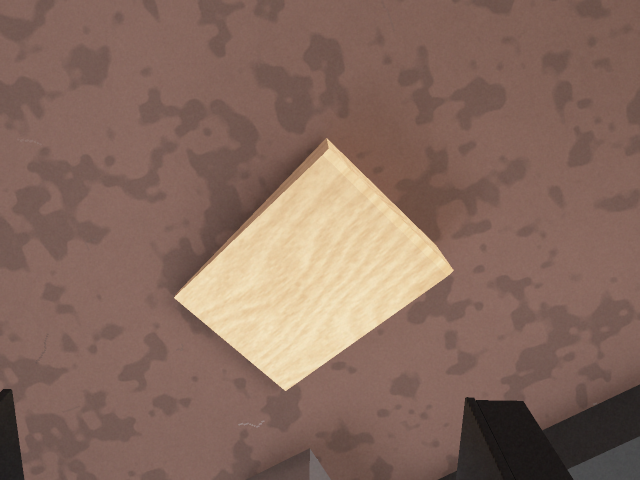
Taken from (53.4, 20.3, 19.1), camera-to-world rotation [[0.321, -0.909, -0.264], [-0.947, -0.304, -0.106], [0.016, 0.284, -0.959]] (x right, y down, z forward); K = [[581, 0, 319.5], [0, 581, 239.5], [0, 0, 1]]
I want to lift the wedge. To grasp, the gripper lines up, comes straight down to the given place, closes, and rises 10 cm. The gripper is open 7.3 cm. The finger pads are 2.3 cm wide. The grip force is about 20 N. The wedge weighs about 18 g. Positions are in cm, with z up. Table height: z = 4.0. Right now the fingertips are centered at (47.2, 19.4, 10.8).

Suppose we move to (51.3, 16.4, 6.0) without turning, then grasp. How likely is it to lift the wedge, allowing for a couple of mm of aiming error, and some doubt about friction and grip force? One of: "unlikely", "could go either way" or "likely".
unlikely
